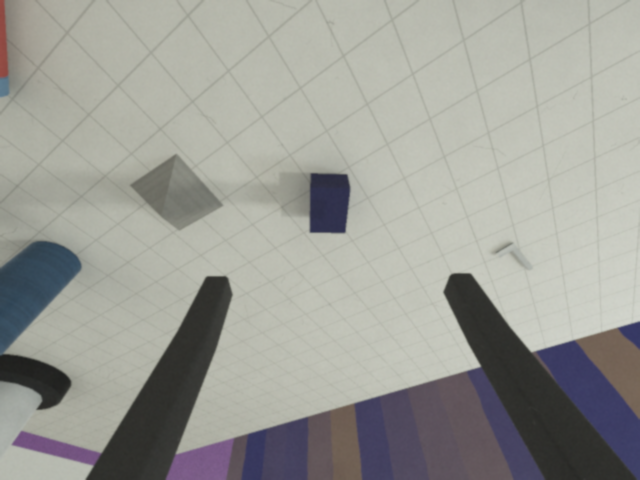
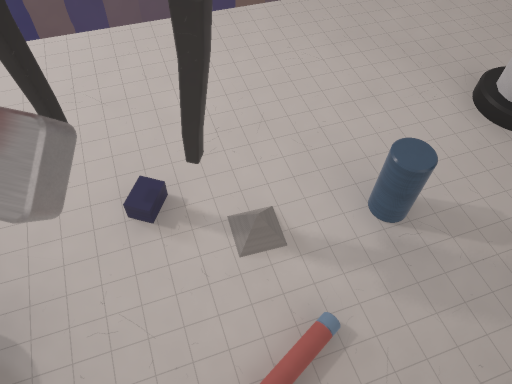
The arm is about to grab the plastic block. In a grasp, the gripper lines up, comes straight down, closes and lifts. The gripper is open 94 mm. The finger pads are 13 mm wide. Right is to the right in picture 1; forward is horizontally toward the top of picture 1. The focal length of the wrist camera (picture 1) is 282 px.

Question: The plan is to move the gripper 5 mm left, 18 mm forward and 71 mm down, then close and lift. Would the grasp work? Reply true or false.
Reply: true

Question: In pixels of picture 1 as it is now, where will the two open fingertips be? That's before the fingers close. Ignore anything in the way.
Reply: (245, 177) and (402, 176)

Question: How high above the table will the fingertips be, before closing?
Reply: 9 mm
